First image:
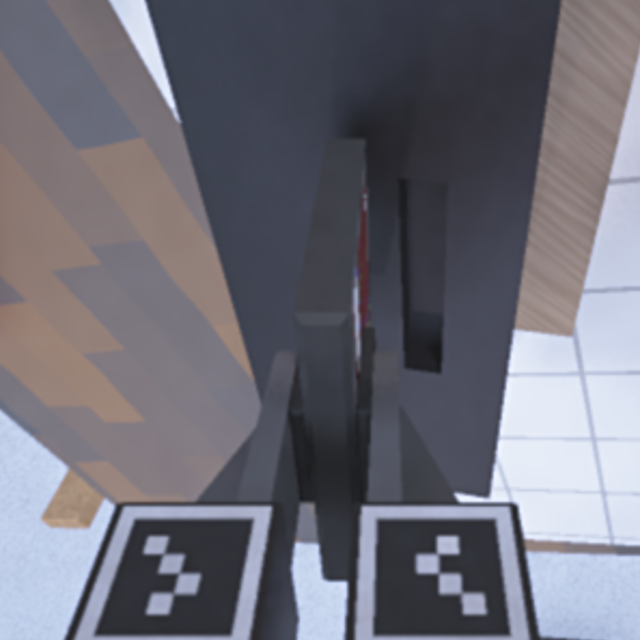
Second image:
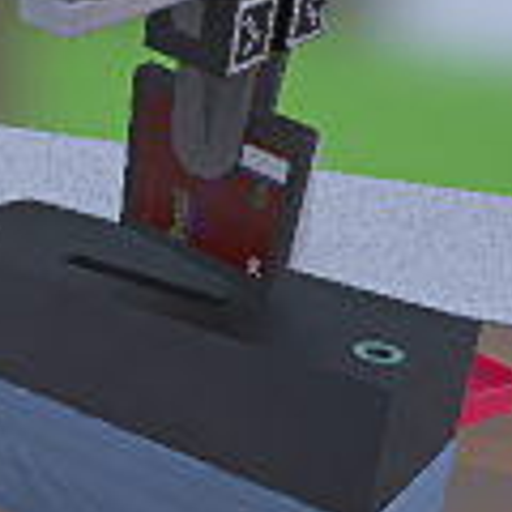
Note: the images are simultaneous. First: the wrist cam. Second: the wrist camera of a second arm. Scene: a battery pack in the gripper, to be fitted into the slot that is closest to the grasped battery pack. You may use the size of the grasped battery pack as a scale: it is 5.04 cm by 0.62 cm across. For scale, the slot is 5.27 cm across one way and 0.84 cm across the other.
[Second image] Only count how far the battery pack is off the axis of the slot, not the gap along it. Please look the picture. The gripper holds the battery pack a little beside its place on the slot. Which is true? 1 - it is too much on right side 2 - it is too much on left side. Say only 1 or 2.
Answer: 1
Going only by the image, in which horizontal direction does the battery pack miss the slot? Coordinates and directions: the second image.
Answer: Rightward
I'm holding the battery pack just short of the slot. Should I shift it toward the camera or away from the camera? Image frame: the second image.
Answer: I should shift it toward the camera.
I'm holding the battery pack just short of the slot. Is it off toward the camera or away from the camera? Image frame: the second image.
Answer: It's off away from the camera.
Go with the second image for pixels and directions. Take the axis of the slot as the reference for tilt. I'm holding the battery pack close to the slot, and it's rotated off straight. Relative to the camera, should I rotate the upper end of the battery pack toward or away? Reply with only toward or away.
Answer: away
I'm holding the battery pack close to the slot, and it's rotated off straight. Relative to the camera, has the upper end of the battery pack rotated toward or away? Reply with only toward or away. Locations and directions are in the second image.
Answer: toward
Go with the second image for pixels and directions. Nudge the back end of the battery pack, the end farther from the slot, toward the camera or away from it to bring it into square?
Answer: Away from it
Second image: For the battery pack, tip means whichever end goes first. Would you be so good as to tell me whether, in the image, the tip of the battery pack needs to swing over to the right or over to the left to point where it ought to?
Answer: It needs to swing 3° over to the right.
